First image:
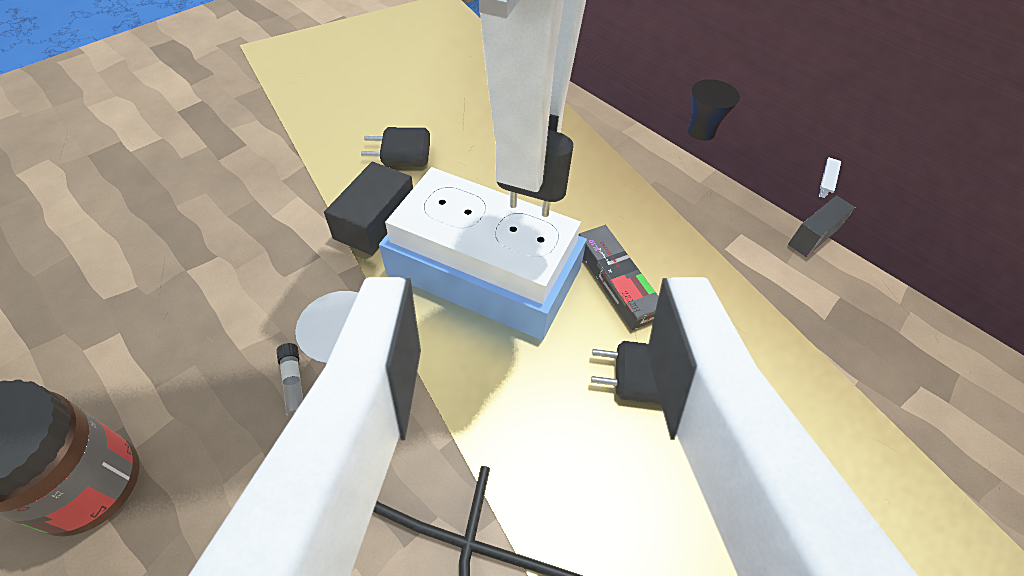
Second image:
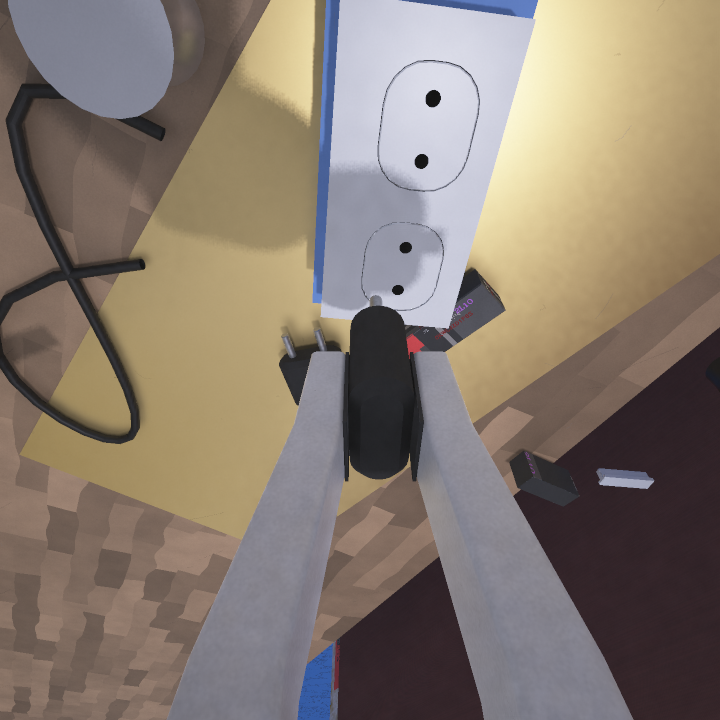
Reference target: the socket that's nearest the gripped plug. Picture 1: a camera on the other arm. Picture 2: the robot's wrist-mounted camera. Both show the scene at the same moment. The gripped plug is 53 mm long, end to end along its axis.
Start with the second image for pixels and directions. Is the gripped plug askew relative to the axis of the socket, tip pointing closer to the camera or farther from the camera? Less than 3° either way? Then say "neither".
neither
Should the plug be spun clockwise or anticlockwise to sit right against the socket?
clockwise
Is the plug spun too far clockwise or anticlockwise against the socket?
anticlockwise
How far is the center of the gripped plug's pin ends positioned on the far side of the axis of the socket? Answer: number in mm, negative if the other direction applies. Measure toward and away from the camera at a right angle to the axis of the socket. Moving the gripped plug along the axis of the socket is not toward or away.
1.6
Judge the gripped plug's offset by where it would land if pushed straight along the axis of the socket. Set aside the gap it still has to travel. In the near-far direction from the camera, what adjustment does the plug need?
Move it nearer the camera.
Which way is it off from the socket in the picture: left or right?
Left
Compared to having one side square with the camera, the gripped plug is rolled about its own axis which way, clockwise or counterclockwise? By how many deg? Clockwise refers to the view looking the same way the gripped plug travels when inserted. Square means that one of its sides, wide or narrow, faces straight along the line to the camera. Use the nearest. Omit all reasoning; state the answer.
clockwise, 3.4°
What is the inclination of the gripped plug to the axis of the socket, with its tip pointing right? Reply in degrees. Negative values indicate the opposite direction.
0.0
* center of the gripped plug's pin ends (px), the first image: (529, 210)
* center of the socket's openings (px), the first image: (526, 234)
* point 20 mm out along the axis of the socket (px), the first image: (528, 212)
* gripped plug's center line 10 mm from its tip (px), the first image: (530, 197)
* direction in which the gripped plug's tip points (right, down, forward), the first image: [-0.03, 0.58, 0.81]
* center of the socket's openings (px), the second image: (401, 269)
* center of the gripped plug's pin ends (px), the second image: (375, 323)
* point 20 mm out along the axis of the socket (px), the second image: (405, 295)
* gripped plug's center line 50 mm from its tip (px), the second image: (380, 431)
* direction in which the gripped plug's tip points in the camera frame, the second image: [0.00, -0.63, 0.78]
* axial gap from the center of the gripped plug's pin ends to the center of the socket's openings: 33.9 mm
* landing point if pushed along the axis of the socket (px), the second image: (372, 276)
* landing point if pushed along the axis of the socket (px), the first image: (525, 249)
